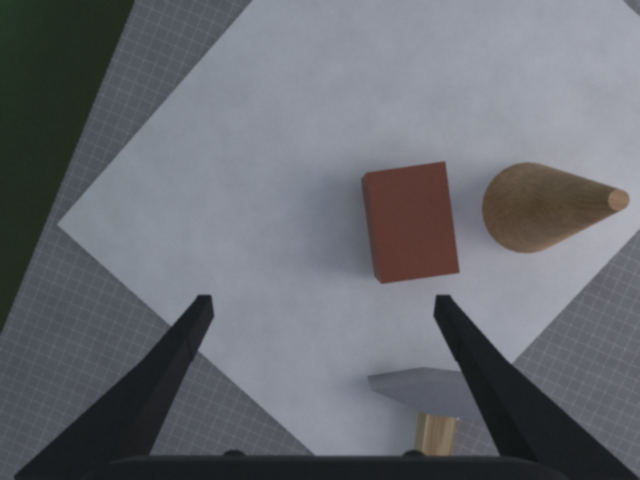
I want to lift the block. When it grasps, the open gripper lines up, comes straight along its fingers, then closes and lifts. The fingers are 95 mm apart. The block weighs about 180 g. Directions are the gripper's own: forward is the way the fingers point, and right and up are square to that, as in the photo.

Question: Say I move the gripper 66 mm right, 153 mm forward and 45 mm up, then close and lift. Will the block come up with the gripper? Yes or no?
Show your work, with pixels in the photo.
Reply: Open fingertips: [346, 147] and [470, 147]
Their height above the table: 33 mm
Way in: clear.
Between the pads: nothing. They close 5 mm to the side of it.
Answer: No
